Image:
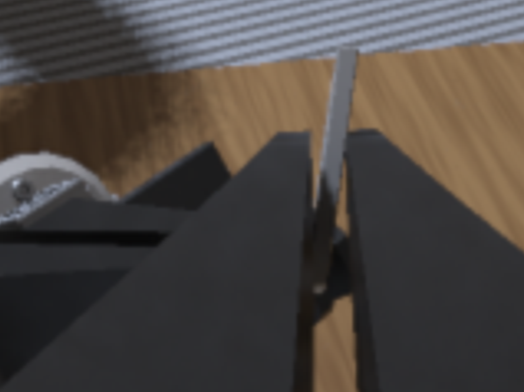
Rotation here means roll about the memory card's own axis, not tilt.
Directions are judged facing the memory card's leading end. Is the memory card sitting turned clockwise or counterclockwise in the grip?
Counterclockwise
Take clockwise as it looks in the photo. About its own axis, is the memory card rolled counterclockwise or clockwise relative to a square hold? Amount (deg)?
9 degrees clockwise
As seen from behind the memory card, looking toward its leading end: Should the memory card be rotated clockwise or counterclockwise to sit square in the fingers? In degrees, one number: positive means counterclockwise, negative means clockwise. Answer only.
9
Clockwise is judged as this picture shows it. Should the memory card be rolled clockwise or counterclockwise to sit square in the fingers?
Counterclockwise
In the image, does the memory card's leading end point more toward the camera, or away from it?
Away
